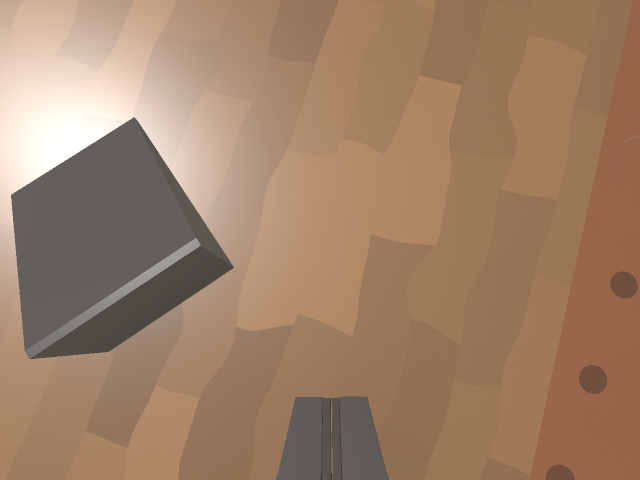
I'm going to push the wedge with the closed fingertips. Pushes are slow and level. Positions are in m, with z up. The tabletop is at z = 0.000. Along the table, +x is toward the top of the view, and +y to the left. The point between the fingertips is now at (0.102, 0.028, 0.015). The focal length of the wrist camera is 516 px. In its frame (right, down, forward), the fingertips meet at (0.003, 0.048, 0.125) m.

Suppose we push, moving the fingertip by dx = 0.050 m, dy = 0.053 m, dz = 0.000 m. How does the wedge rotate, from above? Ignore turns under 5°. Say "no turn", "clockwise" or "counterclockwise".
counterclockwise
